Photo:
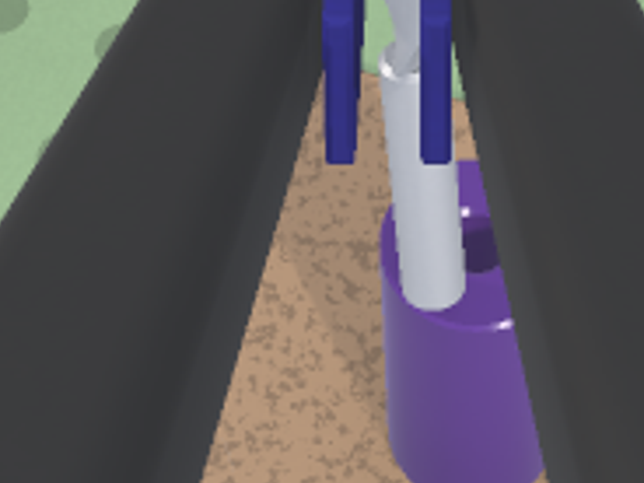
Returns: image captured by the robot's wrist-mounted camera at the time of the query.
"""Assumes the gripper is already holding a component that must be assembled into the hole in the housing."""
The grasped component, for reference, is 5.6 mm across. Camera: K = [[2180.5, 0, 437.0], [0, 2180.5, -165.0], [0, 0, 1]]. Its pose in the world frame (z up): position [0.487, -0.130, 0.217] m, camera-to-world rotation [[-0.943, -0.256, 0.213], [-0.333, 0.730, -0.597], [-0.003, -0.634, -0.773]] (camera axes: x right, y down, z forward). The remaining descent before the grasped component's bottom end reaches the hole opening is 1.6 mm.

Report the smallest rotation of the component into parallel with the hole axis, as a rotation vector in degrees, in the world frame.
[-13, -8, 0]

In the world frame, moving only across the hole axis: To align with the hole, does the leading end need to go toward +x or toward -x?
-x

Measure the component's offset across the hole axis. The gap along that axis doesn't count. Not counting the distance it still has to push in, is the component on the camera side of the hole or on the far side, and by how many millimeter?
On the camera side, 5.8 mm.

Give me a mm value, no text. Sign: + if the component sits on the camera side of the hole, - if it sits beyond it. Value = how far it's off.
5.8

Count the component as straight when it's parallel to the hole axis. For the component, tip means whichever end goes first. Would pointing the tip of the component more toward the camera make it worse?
Yes

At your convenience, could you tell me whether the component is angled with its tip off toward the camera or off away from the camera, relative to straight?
Toward

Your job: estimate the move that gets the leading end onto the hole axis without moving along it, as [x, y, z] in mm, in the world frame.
[-1.6, -6.7, 0.0]

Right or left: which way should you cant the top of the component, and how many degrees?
Right, 4 degrees

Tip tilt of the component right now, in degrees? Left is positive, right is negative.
-4°
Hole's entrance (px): (476, 240)
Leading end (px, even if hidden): (434, 290)
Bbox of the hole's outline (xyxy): [443, 212, 508, 270]
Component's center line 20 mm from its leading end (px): (418, 124)
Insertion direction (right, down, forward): [0.00, 0.63, 0.77]
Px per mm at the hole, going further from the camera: 9.9
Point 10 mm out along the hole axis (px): (477, 184)
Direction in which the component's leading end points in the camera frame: [0.06, 0.81, 0.59]
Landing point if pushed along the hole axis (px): (434, 298)
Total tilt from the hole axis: 15°
